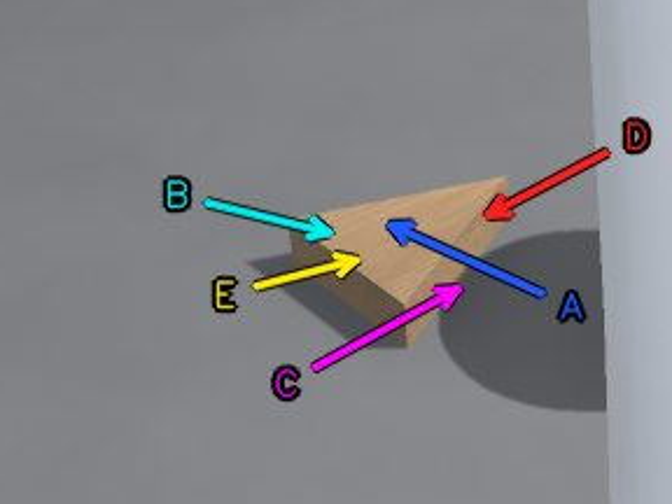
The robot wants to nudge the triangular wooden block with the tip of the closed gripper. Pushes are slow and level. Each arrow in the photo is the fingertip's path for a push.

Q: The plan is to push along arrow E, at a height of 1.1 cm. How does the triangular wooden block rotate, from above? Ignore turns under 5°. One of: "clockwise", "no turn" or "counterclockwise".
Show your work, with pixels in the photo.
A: The push goes from (256, 286) to (355, 260).
In the photo, it goes mostly right.
The center of mass is at (402, 253). Projected to the push's height, it's at (401, 247).
The push's line passes through the center of mass.
Pushing right, through the center of mass, slides it with almost no turn.
Answer: no turn
